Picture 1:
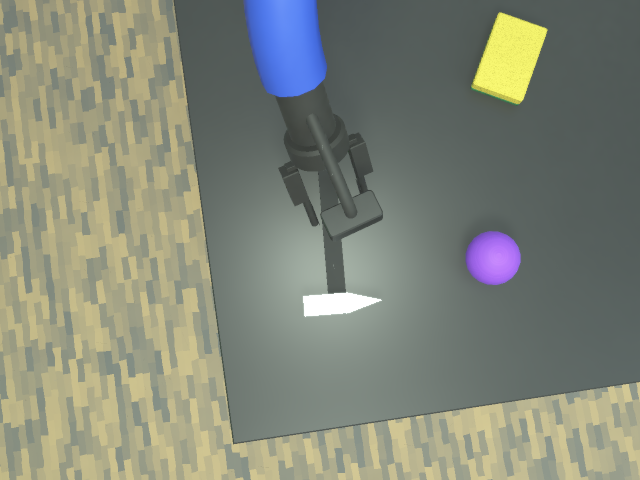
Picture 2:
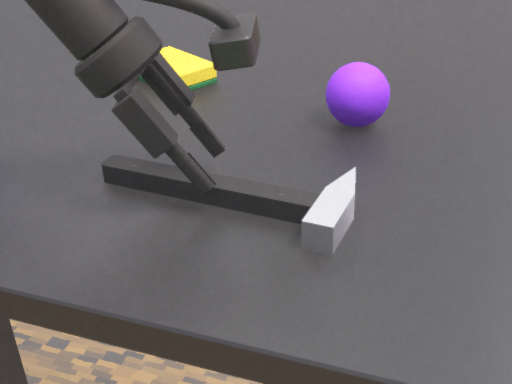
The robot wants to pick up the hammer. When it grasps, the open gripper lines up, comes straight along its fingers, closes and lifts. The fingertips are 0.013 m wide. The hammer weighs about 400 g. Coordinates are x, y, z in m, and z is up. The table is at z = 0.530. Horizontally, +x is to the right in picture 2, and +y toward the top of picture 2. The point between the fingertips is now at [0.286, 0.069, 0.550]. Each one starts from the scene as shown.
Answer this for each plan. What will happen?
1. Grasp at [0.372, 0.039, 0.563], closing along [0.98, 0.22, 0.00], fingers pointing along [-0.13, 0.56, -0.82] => The fingers miss it, and close on air.
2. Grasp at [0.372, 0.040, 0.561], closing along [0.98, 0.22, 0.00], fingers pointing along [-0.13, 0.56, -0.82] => The fingers miss it, and close on air.
